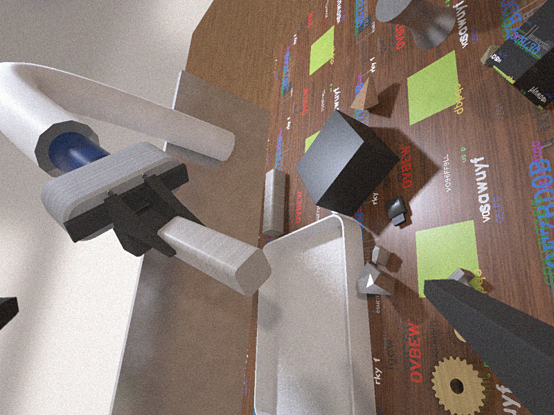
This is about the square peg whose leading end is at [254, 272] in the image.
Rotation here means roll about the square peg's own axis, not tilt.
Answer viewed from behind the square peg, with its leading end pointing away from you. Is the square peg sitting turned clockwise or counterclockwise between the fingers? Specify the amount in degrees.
9° clockwise

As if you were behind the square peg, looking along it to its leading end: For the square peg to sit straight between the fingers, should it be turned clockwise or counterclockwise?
counterclockwise

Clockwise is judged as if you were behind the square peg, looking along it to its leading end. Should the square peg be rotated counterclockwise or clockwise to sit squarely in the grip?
counterclockwise

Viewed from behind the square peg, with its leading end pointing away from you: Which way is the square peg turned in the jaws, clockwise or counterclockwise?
clockwise
